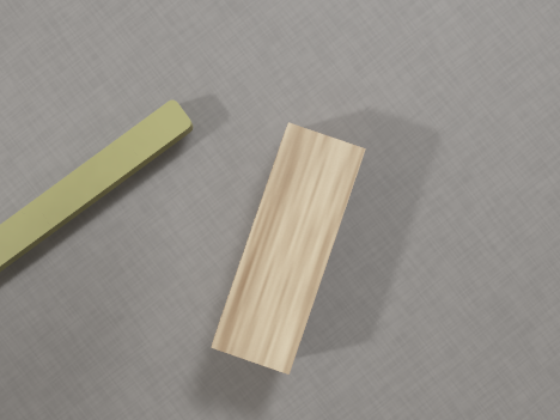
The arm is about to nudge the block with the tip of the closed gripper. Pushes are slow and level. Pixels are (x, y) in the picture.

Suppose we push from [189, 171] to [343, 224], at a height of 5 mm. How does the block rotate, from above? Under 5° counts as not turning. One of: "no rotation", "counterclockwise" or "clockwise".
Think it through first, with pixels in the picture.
In the picture, it goes mostly right.
The center of mass is at [286, 246].
The push's line passes above the center of mass.
Pushing right, above the center of mass, turns it clockwise.
Answer: clockwise
